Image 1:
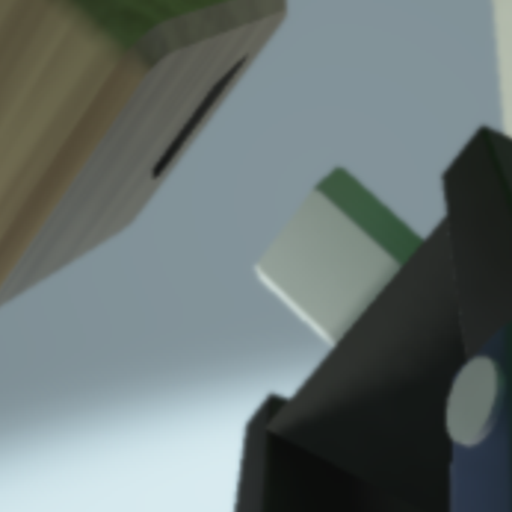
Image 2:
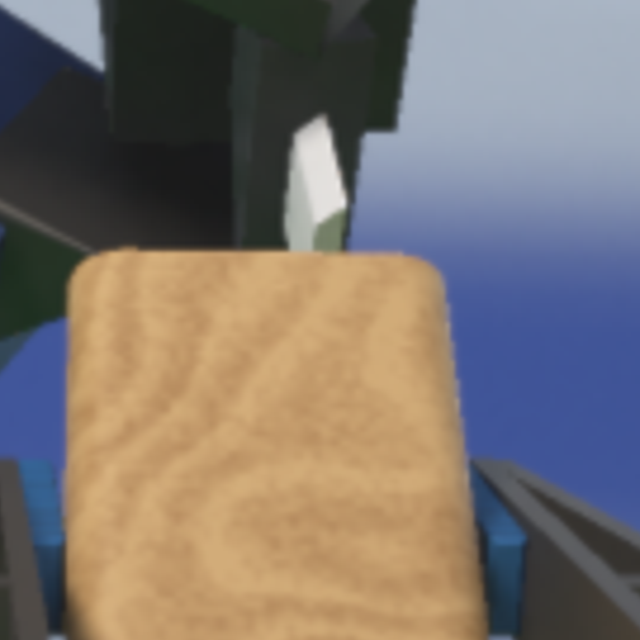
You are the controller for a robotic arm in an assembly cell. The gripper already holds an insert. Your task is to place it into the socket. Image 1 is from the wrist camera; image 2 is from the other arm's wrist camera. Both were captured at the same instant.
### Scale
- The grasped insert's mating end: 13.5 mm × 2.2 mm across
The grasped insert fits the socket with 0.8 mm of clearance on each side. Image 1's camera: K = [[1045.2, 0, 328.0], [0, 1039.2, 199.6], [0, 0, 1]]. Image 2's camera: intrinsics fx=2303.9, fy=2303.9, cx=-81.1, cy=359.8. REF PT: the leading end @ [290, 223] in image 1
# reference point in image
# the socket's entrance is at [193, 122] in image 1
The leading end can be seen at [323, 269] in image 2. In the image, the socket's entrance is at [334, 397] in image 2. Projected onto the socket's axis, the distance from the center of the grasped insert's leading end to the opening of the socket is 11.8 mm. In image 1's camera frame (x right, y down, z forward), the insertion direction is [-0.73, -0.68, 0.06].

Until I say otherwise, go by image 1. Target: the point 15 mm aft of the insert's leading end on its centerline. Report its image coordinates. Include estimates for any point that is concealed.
[423, 346]
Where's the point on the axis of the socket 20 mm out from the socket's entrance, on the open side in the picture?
[367, 283]
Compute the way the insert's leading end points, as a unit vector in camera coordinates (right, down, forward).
[-0.73, -0.67, 0.17]
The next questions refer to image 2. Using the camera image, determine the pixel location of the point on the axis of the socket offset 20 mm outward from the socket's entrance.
[317, 197]
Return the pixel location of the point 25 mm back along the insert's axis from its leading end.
[274, 56]
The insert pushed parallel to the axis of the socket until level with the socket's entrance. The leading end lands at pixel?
[333, 390]
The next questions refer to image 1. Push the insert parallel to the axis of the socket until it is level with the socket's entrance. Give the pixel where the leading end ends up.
[188, 128]
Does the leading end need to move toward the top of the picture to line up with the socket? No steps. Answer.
Yes
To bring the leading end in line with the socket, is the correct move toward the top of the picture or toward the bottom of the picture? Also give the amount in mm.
Up, 0.7 mm
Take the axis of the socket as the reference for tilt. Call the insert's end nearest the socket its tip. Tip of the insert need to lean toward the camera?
Yes
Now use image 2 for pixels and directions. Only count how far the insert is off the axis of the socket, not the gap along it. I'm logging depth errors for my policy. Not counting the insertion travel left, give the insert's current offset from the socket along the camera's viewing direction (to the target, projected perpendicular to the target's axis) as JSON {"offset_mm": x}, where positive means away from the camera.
{"offset_mm": -0.8}
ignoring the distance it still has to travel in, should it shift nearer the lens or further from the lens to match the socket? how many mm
further from the lens, 0.8 mm
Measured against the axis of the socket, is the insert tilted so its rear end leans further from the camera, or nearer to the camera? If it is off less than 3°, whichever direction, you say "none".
none
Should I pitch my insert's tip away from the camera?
Yes.
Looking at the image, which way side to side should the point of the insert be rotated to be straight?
Left
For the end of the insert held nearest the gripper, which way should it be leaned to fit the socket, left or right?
right
